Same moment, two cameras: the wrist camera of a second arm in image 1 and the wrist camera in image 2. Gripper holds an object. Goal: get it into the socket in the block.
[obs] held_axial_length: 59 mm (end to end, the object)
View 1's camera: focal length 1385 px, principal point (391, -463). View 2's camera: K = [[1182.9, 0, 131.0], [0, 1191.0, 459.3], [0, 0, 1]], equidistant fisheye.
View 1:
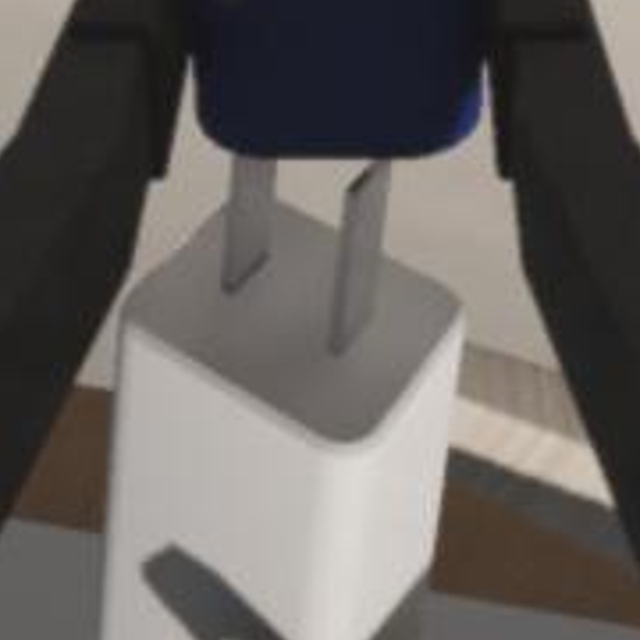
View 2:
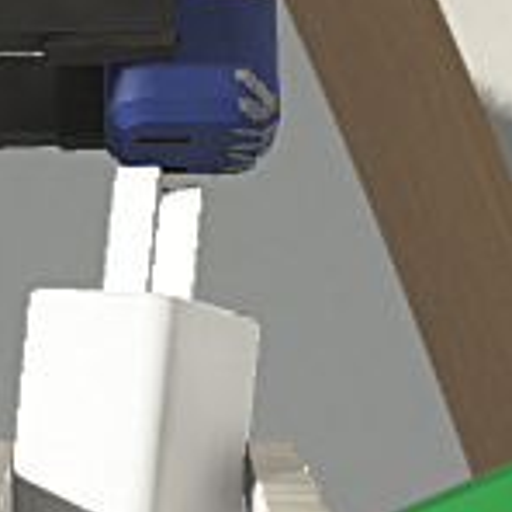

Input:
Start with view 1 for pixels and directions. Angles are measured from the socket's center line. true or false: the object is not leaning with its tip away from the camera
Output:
false

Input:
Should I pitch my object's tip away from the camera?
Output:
No.

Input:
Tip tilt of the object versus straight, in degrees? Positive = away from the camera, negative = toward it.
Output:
+5°

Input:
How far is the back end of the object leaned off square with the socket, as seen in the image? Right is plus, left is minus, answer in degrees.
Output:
-6°

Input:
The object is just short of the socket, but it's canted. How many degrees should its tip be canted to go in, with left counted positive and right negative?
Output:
+6°
